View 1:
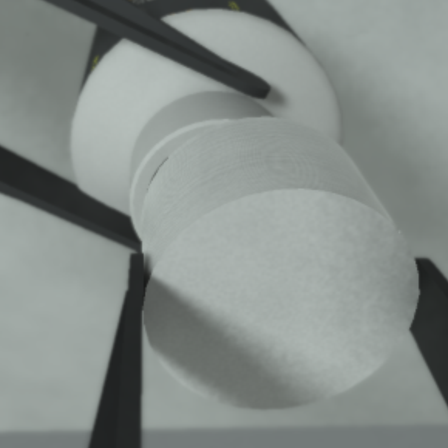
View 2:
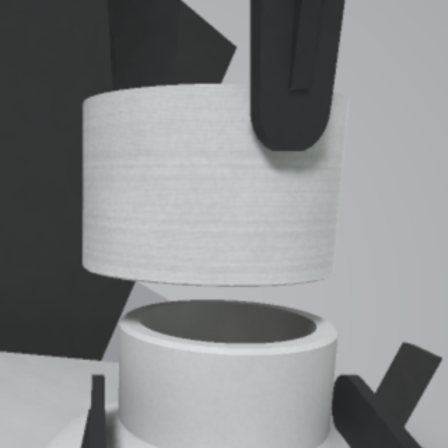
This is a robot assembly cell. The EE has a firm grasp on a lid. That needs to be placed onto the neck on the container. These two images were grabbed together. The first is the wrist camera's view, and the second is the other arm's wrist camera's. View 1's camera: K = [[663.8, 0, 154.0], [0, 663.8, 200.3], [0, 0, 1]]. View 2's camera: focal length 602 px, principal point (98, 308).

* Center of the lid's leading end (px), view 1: (252, 220)
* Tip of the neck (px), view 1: (218, 204)
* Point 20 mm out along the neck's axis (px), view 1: (230, 257)
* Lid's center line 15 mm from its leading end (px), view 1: (266, 264)
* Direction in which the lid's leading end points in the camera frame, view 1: [-0.03, -0.48, 0.88]
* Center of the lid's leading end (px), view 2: (203, 266)
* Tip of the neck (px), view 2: (224, 320)
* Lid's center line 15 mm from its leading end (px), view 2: (207, 181)
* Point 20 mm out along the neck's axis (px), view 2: (230, 204)
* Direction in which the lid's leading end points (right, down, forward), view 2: [-0.01, 0.98, 0.20]
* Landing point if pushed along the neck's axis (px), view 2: (202, 313)
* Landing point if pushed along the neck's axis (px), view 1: (246, 199)
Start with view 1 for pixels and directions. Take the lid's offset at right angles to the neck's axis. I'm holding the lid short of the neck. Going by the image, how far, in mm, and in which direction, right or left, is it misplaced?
6 mm, right
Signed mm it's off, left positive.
-6 mm
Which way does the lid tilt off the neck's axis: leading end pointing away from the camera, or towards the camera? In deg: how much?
1° towards
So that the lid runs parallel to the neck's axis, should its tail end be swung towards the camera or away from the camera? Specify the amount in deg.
1° towards
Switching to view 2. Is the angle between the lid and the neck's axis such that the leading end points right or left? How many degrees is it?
0°
